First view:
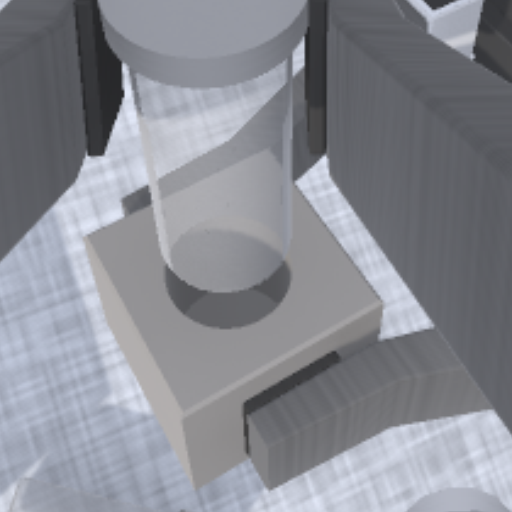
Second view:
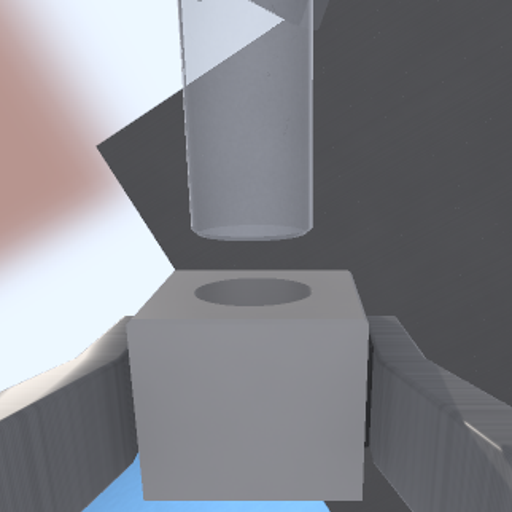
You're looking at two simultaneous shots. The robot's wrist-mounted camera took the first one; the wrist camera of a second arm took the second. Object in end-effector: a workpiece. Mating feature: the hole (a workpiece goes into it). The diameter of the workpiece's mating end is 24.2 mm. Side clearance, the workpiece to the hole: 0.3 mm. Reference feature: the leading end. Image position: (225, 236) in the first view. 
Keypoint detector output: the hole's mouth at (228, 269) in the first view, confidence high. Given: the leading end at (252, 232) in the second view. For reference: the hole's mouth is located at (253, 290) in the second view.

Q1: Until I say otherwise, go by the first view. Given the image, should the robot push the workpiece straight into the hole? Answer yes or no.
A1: Yes. It's lined up and straight, so push it straight in.
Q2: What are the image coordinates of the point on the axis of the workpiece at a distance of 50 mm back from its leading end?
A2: (210, 53)
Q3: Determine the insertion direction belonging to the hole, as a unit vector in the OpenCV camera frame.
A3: [0.01, 0.67, 0.74]
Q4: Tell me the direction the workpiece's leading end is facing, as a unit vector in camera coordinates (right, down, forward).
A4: [0.01, 0.67, 0.74]
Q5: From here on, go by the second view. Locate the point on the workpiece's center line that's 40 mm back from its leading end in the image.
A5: (245, 6)
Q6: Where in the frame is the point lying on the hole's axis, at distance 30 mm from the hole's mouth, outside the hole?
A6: (249, 137)
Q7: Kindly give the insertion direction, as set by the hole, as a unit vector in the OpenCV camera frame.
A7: [0.00, 0.94, 0.35]
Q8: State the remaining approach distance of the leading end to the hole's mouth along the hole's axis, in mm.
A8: 12 mm
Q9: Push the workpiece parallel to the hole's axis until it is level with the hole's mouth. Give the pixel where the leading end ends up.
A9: (253, 290)
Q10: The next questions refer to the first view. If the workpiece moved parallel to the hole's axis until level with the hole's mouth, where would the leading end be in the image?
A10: (228, 269)
